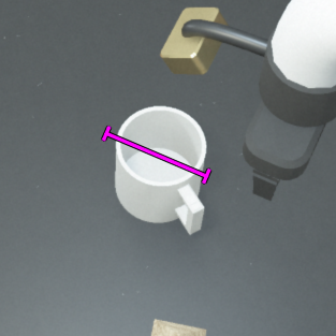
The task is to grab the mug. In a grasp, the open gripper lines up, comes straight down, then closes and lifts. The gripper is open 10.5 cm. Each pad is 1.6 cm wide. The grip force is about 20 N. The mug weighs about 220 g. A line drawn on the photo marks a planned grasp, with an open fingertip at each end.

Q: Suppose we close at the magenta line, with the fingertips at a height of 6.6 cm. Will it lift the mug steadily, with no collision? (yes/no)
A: yes
